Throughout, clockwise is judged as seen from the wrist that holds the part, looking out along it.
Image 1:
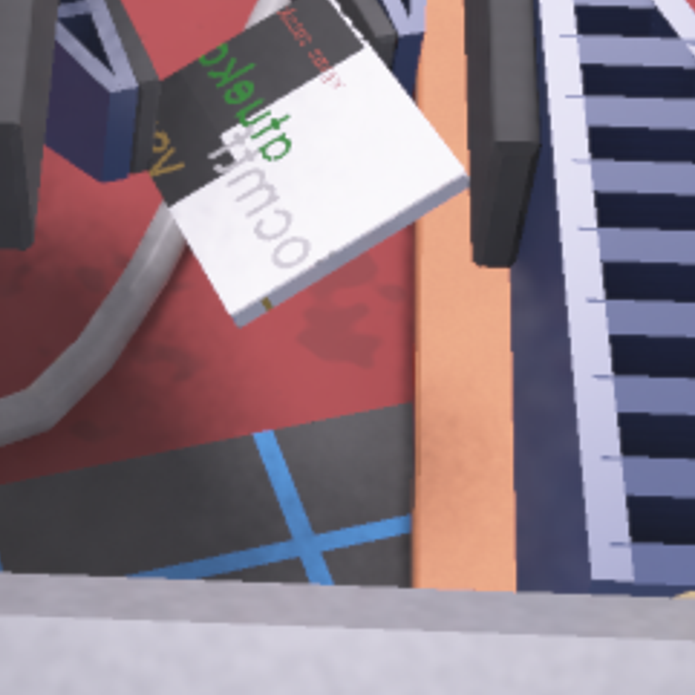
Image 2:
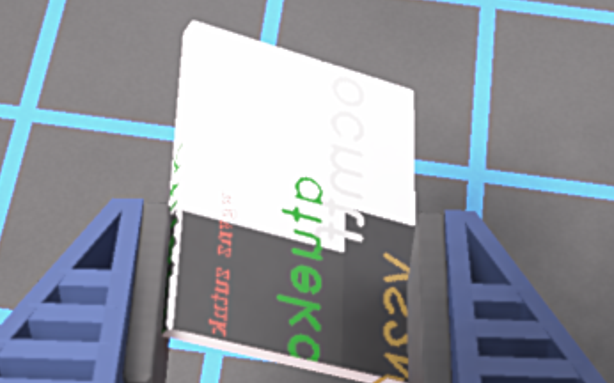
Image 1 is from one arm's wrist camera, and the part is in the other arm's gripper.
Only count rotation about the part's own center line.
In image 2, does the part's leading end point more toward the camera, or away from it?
Away

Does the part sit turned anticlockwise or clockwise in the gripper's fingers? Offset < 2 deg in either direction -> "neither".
Clockwise
